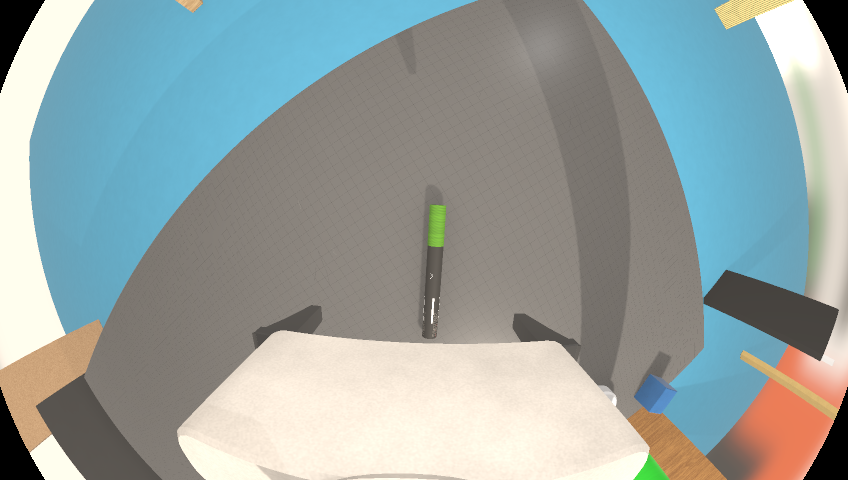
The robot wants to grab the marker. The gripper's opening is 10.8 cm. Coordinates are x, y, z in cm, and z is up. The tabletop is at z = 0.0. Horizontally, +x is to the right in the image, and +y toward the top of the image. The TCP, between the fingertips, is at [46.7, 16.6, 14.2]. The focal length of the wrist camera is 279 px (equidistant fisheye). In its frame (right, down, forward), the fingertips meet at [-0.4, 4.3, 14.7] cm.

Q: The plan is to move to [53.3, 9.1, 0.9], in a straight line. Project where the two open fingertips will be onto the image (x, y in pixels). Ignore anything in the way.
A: [430, 329] and [525, 328]

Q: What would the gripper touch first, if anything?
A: The marker
